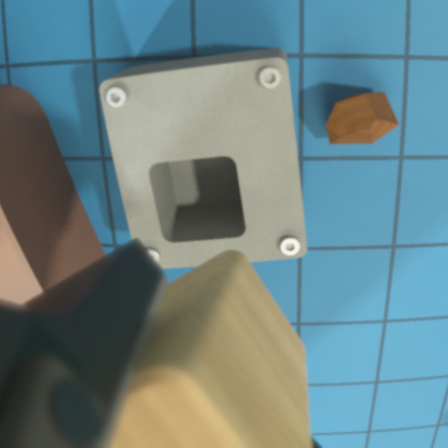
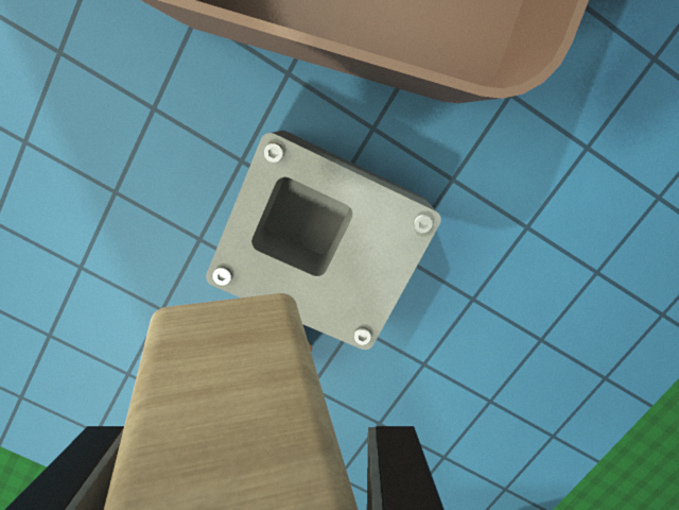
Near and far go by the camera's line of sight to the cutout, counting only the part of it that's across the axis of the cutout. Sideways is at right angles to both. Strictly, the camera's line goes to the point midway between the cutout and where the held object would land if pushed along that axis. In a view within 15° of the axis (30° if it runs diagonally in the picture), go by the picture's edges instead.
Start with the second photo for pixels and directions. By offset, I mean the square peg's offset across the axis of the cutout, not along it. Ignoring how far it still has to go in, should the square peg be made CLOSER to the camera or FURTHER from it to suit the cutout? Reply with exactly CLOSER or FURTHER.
CLOSER
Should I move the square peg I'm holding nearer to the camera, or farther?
I should move it nearer.
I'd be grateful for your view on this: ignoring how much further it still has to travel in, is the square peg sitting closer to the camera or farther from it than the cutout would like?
farther
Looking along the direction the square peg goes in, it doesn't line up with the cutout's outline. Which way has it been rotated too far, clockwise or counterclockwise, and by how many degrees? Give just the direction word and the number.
counterclockwise 25
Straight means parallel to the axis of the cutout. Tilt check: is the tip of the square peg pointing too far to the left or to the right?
left
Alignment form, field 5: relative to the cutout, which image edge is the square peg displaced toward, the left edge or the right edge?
Left edge
